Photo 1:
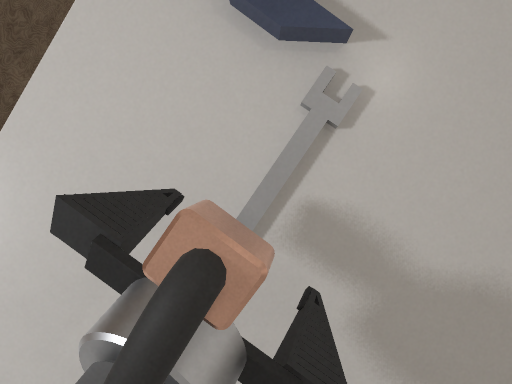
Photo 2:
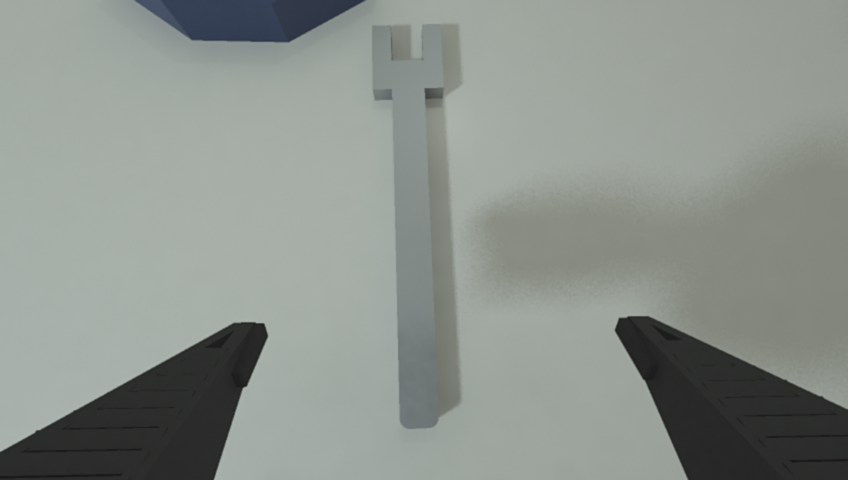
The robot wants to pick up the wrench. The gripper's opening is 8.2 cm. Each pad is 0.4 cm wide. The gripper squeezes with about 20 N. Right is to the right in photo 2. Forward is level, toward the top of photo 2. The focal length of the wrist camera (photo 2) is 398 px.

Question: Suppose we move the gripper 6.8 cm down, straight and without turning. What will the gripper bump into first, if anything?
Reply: The table

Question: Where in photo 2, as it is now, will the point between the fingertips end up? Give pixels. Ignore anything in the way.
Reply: [433, 327]

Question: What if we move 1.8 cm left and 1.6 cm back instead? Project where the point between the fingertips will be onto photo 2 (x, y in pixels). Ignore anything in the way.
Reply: [364, 397]

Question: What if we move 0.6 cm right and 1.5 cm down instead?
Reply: [460, 326]
